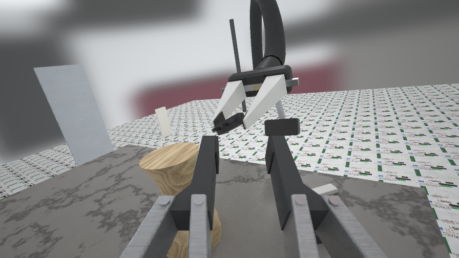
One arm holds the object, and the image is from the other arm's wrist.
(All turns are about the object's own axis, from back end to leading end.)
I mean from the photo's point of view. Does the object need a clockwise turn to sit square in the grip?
yes
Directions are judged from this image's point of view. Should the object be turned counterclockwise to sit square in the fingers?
no
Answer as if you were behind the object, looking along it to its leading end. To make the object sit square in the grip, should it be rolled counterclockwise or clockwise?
counterclockwise
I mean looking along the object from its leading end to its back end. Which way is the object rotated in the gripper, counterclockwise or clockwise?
counterclockwise
